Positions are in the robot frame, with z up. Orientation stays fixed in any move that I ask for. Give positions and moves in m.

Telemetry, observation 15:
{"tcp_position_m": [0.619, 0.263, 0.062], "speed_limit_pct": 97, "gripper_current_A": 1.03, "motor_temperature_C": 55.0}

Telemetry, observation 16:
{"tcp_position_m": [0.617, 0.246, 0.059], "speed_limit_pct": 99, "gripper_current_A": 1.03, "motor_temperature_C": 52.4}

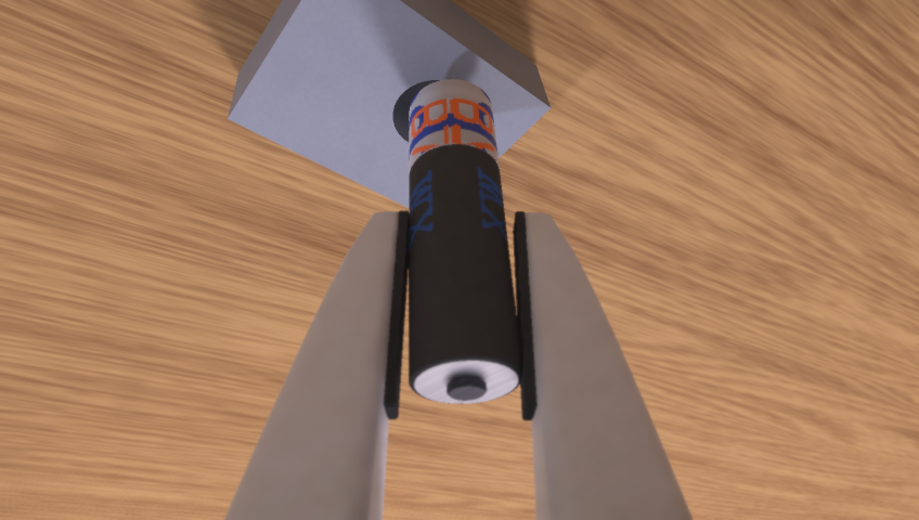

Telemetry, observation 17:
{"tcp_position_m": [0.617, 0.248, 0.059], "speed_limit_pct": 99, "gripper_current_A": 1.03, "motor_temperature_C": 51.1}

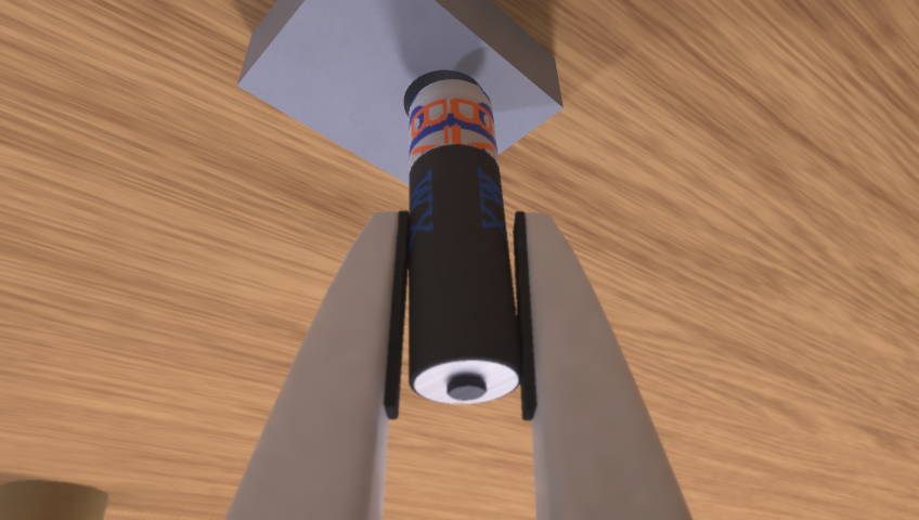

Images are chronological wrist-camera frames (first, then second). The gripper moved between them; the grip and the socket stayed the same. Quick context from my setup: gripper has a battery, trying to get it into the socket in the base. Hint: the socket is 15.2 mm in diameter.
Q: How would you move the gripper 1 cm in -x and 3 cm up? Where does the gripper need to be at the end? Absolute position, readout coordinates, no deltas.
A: [0.607, 0.248, 0.089]
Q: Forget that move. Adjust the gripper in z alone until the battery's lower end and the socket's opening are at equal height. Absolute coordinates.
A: [0.617, 0.248, 0.052]
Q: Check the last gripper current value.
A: 1.03 A
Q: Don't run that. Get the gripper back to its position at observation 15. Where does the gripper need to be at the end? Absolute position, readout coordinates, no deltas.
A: [0.619, 0.263, 0.062]
